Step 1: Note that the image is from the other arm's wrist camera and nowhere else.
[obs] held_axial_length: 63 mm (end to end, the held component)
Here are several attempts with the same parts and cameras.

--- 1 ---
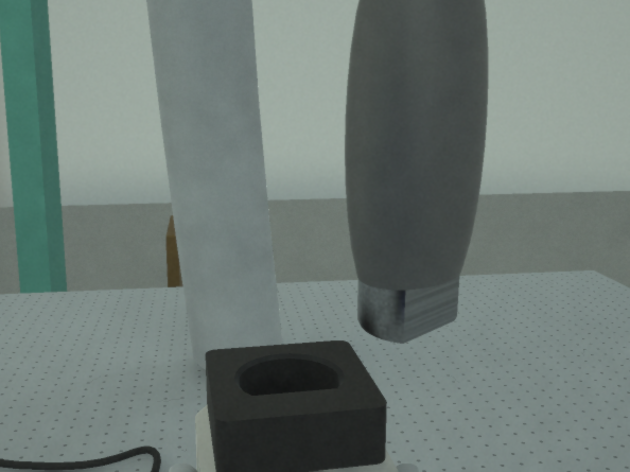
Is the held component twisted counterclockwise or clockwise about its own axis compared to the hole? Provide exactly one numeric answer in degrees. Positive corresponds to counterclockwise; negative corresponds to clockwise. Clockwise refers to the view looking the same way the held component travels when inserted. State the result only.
+31
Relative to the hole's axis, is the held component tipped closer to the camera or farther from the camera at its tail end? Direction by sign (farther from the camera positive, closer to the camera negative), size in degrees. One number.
-3
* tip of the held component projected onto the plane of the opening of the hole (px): (404, 410)
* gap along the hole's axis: 9 mm

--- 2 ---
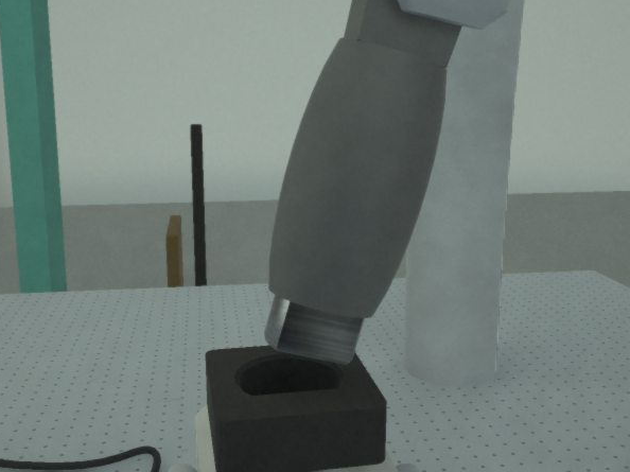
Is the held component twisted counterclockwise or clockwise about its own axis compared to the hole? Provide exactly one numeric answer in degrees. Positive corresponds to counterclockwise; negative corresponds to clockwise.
0
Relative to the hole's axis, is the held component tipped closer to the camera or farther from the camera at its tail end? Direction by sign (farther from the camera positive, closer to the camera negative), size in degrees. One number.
+6
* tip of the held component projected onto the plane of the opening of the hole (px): (307, 383)
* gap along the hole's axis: 4 mm
